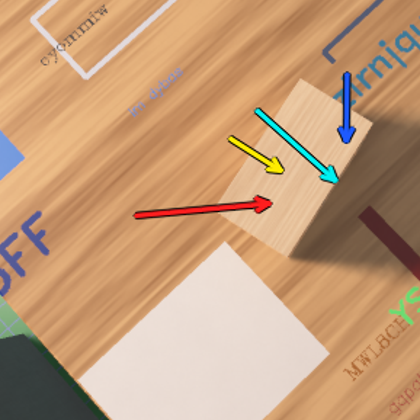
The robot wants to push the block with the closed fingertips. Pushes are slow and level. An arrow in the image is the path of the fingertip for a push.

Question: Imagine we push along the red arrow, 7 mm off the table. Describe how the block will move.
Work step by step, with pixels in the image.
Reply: The push goes from [136, 215] to [268, 203].
In the image, it goes mostly right.
The center of mass is at [294, 174]. Projected to the push's height, it's at [294, 179].
The push's line passes below the center of mass.
Pushing right, below the center of mass, turns it counterclockwise.
Answer: It slides, and turns counterclockwise by about 20° (seen from above).
